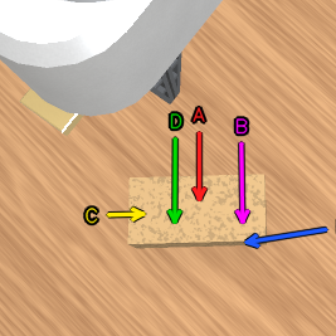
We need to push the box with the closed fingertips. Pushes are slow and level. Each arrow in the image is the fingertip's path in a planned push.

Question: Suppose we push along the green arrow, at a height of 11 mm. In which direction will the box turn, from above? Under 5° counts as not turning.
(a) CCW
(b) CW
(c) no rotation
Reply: a

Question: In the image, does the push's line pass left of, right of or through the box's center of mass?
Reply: Left of it

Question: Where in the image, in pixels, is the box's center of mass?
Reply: (199, 211)

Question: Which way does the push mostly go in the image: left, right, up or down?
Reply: down

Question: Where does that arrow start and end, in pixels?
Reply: From (175, 139) to (174, 221)
